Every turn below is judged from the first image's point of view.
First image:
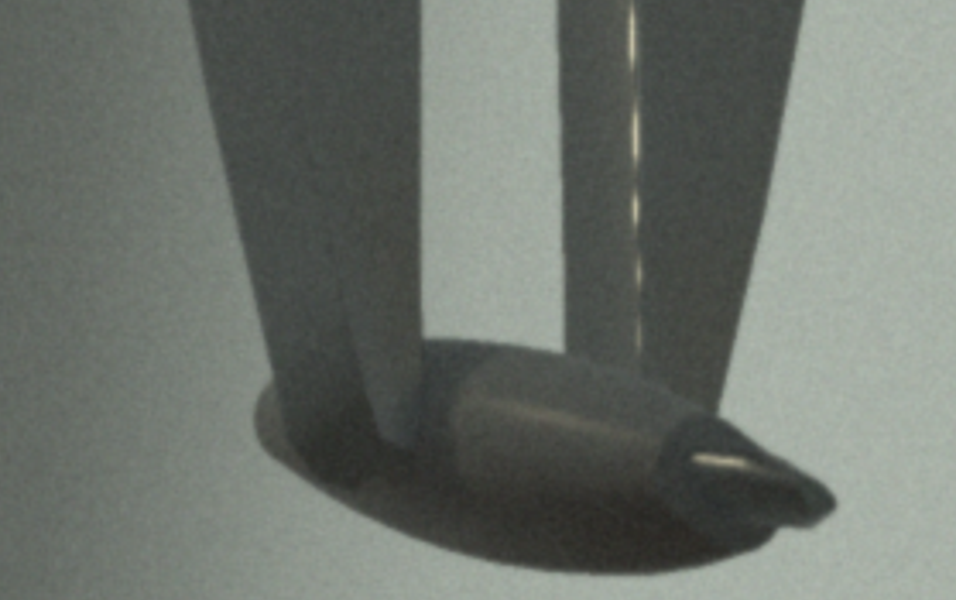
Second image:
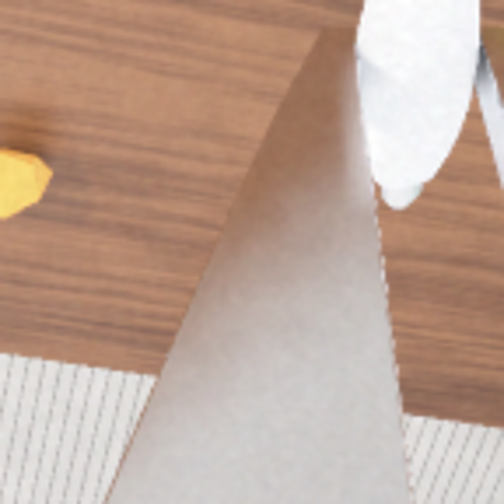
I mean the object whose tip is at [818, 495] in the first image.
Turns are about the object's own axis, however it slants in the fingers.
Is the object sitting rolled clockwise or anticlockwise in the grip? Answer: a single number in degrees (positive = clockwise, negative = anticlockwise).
17
